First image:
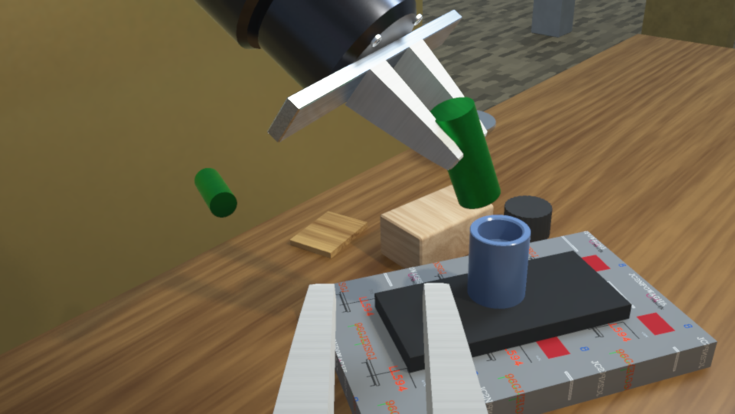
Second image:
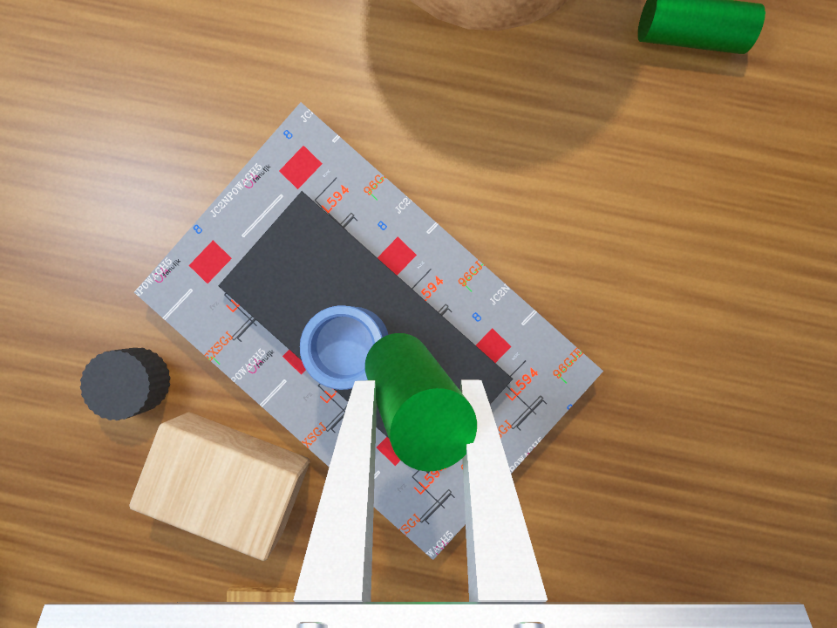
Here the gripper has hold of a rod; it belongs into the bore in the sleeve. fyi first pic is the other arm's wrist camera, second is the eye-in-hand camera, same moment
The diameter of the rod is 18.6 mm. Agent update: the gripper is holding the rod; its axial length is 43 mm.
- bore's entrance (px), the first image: [500, 229]
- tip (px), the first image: [479, 195]
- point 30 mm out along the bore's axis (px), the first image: [503, 170]
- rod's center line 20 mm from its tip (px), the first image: [466, 156]
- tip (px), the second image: [397, 364]
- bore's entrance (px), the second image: [341, 347]
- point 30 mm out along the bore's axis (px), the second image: [326, 354]
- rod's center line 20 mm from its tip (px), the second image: [412, 390]
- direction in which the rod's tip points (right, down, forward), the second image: [-0.20, -0.24, 0.95]
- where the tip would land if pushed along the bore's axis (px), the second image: [400, 357]
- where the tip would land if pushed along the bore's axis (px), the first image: [476, 247]
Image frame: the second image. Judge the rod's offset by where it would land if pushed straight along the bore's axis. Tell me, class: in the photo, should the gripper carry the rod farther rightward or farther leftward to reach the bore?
It should carry it farther leftward.
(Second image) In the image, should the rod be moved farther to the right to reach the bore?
No
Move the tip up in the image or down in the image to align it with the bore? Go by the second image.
up
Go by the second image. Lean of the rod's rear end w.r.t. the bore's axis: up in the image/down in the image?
down
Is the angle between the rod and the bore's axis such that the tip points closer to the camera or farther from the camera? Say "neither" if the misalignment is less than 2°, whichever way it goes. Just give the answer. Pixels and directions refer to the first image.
farther
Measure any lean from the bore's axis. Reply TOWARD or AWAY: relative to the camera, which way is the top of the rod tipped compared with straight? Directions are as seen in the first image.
TOWARD
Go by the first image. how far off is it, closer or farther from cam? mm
closer, 17.1 mm
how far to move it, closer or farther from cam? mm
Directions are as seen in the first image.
farther, 17.1 mm
